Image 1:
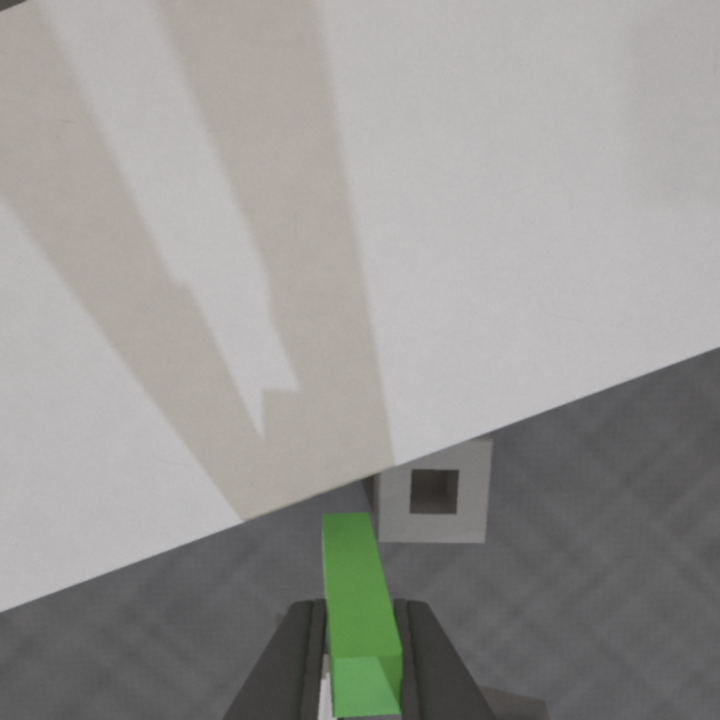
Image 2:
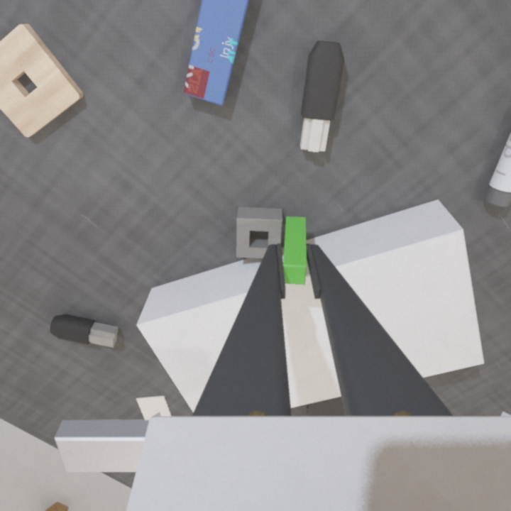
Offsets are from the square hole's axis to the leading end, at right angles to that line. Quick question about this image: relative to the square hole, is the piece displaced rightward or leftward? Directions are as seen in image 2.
It's displaced rightward.
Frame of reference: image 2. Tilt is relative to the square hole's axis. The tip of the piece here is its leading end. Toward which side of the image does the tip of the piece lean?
Right
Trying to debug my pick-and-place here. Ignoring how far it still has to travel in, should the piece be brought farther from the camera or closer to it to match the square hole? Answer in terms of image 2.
Farther
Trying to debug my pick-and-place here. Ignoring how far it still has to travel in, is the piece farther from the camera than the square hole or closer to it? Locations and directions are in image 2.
Closer
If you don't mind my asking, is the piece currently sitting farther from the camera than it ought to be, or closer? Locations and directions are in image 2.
closer
